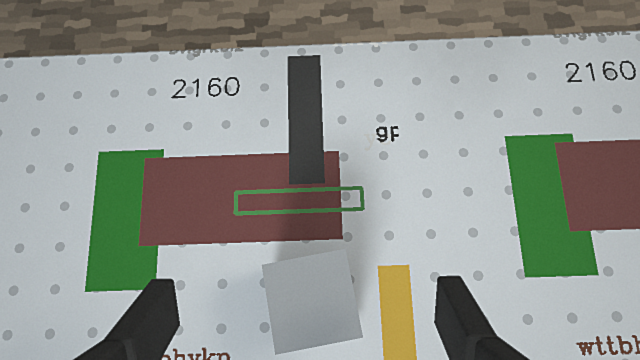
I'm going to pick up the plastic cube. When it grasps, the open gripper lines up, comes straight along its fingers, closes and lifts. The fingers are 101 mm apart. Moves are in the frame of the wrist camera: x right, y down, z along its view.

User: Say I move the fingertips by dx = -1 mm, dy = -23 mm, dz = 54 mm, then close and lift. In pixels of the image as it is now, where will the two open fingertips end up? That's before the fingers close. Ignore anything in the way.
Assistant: (212, 227) and (404, 225)

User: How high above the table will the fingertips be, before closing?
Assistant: 43 mm

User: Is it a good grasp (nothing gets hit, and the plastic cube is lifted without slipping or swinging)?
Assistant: No.

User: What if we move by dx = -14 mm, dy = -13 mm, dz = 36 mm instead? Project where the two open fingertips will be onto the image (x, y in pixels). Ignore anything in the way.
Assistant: (174, 253) and (383, 250)

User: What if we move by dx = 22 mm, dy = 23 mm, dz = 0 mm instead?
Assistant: (232, 359) and (490, 358)
